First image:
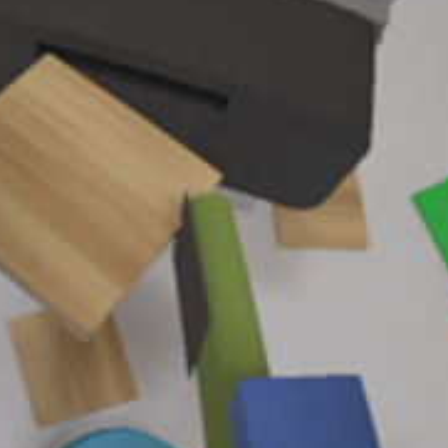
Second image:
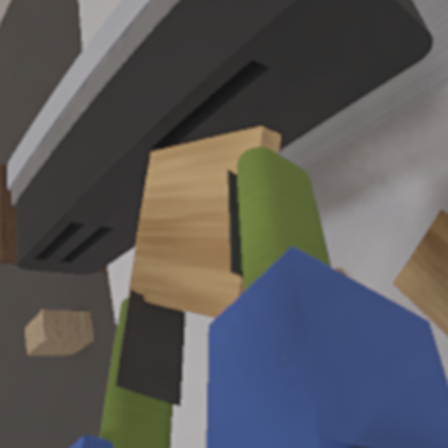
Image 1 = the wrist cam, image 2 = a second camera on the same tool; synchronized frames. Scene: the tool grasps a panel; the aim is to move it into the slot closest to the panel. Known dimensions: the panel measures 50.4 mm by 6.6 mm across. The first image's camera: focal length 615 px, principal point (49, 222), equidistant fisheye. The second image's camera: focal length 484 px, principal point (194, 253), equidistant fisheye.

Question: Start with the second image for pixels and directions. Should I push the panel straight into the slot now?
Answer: No. Tilt the panel's back end 18 degrees right and 13 degrees towards the camera, pivoting on its leading end. Shift the panel 1 mm right and 6 mm away from the camera. Then slide it straight in.
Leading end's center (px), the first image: (130, 118)
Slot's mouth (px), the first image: (131, 75)
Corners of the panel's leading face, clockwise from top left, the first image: (48, 53), (222, 174), (214, 189), (47, 70)
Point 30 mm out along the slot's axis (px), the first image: (97, 174)
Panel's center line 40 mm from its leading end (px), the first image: (13, 235)
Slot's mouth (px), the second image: (205, 110)
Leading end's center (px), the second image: (208, 143)
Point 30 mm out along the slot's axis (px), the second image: (221, 196)
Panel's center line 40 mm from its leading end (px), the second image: (185, 284)
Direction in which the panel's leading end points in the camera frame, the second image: [0.15, -0.99, 0.07]
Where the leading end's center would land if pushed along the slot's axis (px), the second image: (200, 100)
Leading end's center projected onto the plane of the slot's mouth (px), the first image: (146, 67)
